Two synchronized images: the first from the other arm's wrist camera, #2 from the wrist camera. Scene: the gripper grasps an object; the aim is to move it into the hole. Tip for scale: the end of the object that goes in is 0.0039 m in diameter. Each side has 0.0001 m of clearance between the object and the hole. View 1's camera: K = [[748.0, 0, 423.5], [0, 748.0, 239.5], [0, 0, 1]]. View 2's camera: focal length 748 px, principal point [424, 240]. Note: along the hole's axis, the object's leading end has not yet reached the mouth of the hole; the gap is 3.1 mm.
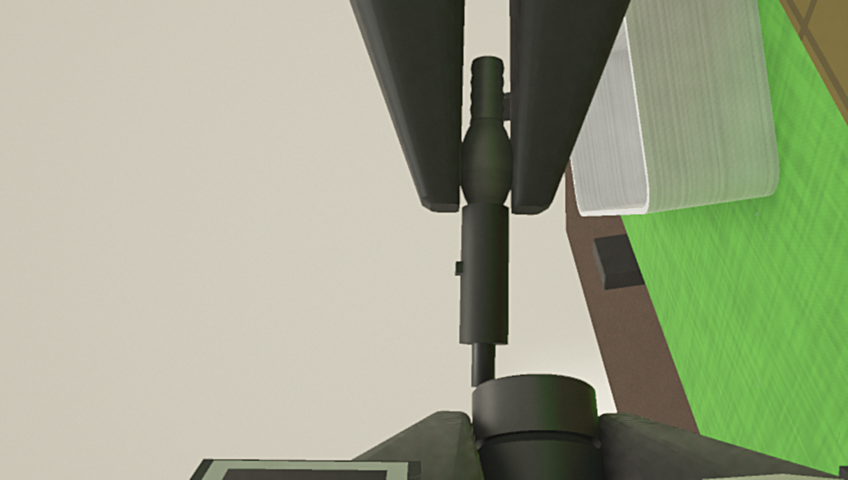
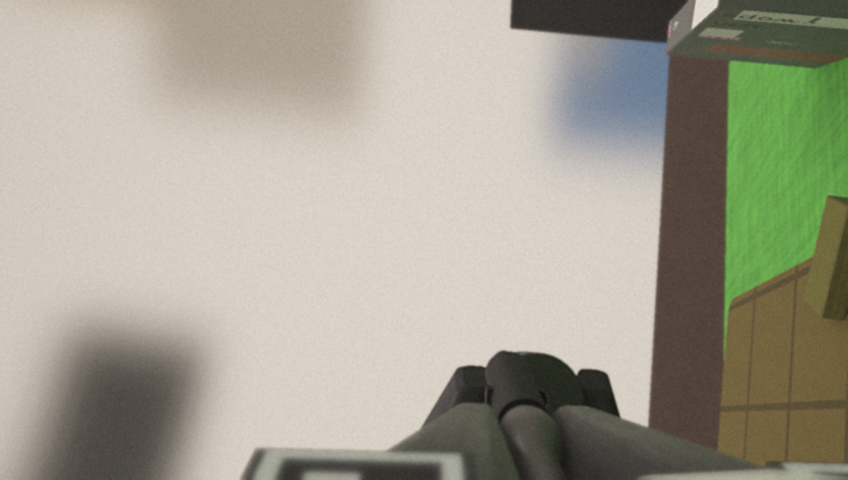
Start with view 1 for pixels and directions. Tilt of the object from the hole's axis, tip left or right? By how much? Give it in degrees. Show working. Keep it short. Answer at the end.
Tip at [483, 387]
50 mm back along its center line: [487, 94]
If it were straight, that would be at [475, 135]
The difference has a component of 14.4 px right
At about 5.48 px/mm, that's 14.4 / 5.48 = 2.6 mm
Its back end leans asin(2.6 / 50) = 3° that way, so its tip points left
=> 3° left

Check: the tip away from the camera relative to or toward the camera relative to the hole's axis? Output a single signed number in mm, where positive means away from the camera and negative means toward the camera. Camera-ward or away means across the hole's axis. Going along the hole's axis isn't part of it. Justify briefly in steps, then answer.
Tip at [483, 387], hole at [532, 392]
Gap along the axis ≈ 3.1 mm
Pushed straight in, it lands at [483, 406]
Its miss has a component of 13.2 px away from the camera
Scale that way ≈ 1.93 px/mm
Offset = 13.2 / 1.93 = 6.8 mm
=> 6.8

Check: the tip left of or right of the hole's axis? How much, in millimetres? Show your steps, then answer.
Tip at [483, 387], hole at [532, 392]
Gap along the axis ≈ 3.1 mm
Pushed straight in, it lands at [483, 406]
Its miss has a component of 49.8 px left
Scale that way ≈ 6.54 px/mm
Offset = 49.8 / 6.54 = 7.6 mm
=> 7.6 mm left

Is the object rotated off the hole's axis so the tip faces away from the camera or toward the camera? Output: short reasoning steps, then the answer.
Tip at [483, 387]
50 mm back along its center line: [487, 94]
If it were straight, that would be at [475, 135]
The difference has a component of 51.0 px toward the camera
At about 3.43 px/mm, that's 51.0 / 3.43 = 14.9 mm
Its back end leans asin(14.9 / 50) = 17° that way, so its tip points away from the camera
=> Away
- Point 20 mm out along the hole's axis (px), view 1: [525, 272]
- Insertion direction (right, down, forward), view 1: [-0.01, 0.87, -0.48]
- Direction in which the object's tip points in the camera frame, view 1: [-0.03, 0.98, -0.20]
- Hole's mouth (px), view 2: [536, 400]
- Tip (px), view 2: [503, 359]
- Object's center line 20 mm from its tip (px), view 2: [515, 399]
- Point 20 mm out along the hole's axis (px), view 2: [553, 409]
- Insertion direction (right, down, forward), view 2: [0.01, 0.14, 0.99]
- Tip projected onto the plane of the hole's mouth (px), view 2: [501, 359]
